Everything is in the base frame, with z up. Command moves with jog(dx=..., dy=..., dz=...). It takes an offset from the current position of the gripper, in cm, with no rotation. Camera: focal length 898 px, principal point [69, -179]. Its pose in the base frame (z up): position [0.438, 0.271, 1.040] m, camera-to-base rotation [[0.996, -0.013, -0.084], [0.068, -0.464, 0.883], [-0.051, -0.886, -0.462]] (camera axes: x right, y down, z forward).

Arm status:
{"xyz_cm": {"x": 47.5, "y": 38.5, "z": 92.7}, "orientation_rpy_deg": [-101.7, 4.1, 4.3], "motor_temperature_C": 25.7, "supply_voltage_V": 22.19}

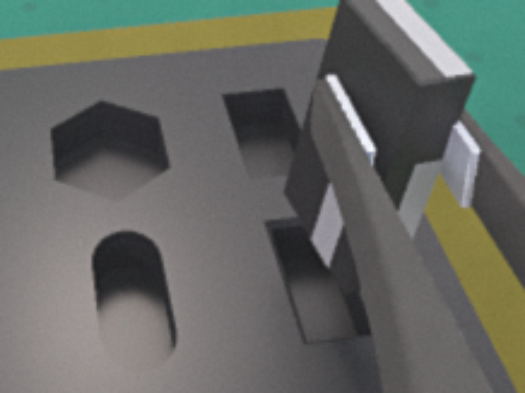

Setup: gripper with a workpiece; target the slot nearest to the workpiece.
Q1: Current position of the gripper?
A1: {"x": 47.5, "y": 38.5, "z": 92.7}
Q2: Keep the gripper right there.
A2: jog(dx=0.0, dy=0.0, dz=0.0)
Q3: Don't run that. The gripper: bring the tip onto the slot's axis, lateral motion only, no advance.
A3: jog(dx=-0.2, dy=0.1, dz=0.0)
